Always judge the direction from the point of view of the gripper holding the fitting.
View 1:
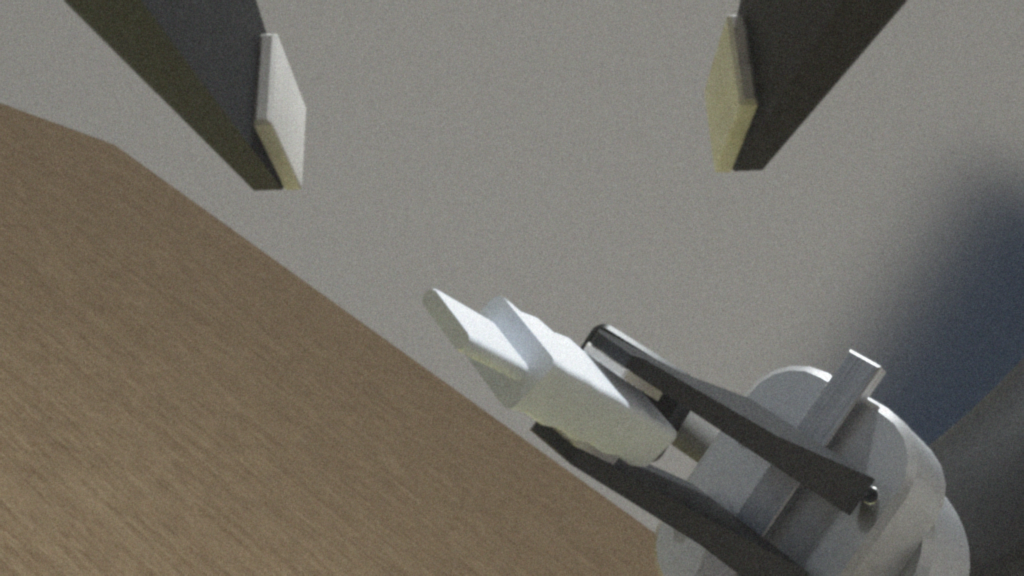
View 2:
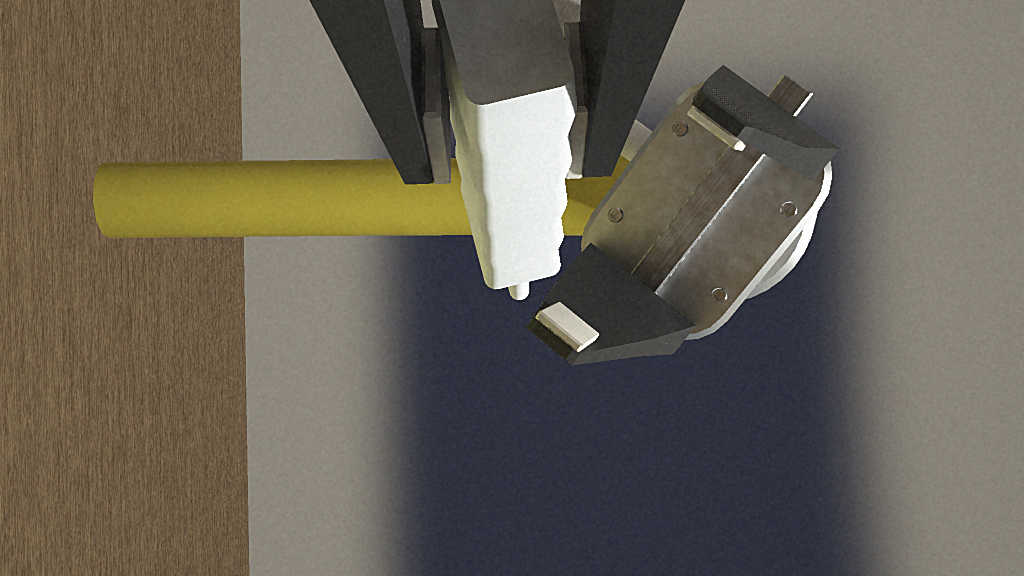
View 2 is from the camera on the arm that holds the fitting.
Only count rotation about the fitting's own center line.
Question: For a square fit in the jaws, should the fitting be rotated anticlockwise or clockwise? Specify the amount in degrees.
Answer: 12° clockwise

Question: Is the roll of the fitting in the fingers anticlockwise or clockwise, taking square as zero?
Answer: anticlockwise
